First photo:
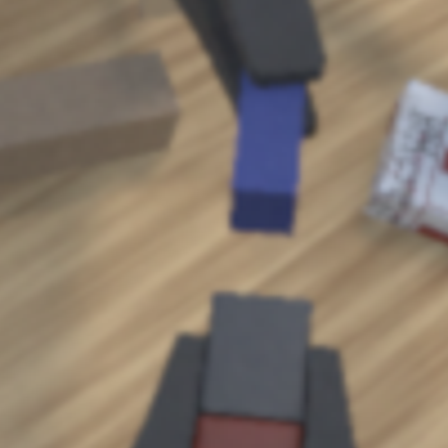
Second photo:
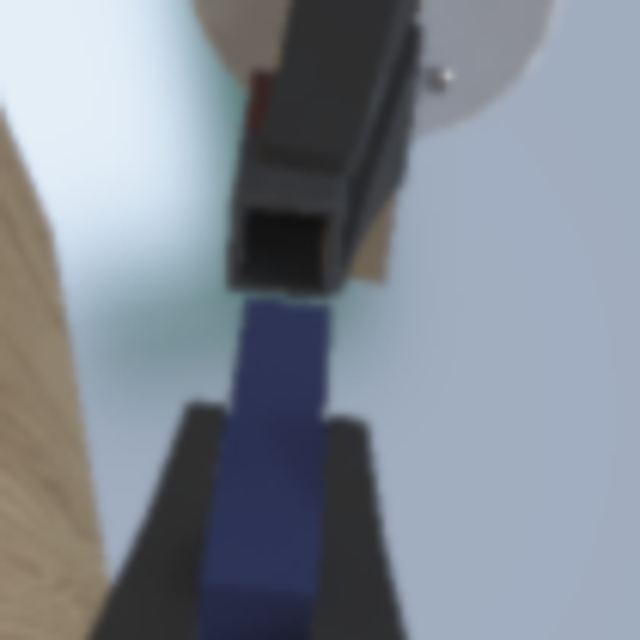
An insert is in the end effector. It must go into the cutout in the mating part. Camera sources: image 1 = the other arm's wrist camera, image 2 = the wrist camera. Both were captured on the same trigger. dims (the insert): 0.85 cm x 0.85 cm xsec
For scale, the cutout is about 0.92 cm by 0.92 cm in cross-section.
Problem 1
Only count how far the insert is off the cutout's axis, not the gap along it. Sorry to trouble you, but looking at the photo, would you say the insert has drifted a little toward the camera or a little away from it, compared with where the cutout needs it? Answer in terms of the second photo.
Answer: away

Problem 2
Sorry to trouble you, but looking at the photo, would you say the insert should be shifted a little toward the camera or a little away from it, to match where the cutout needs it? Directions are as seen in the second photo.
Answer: toward

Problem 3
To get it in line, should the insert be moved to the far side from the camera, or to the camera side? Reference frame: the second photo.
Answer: To the camera side, 1.1 mm.
